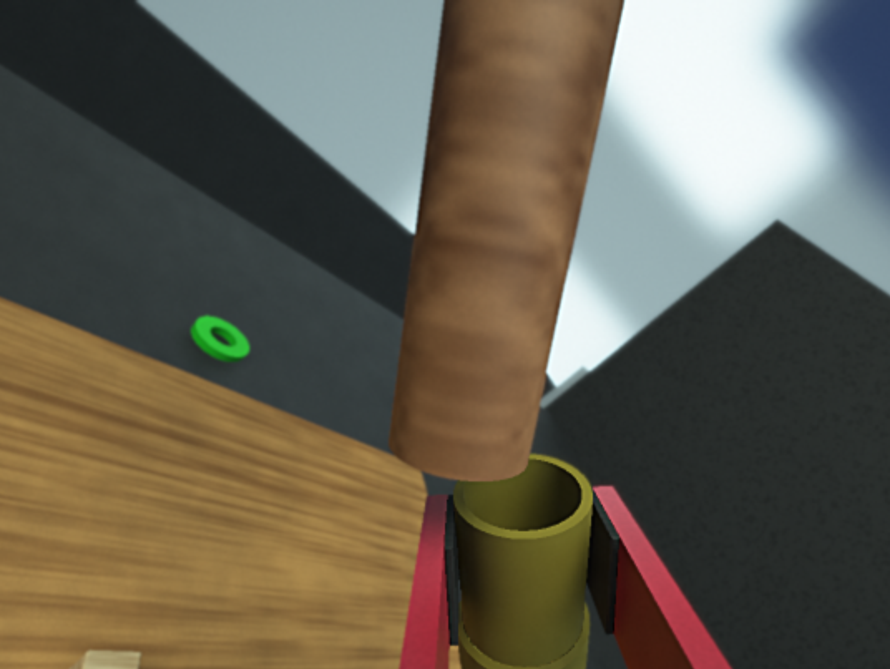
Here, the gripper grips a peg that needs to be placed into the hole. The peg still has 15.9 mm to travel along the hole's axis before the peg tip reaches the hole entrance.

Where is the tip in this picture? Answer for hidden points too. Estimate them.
(459, 448)
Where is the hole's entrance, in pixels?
(522, 490)
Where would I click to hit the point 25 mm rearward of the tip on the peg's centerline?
(485, 294)
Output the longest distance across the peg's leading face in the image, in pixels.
141
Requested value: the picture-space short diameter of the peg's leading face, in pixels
54
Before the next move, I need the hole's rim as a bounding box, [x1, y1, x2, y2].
[463, 458, 582, 530]
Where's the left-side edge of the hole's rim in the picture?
(463, 492)
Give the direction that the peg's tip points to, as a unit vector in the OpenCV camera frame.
[-0.18, 0.95, 0.27]
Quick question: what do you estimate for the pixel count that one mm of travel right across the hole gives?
5.1
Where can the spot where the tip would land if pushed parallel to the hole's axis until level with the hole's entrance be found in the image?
(464, 525)
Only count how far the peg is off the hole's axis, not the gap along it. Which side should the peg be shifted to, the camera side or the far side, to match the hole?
The far side, 9.6 mm.
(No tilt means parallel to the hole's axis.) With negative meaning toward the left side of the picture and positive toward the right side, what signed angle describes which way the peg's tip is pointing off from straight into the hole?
-12°
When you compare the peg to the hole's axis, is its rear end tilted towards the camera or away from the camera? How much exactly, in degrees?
10° away
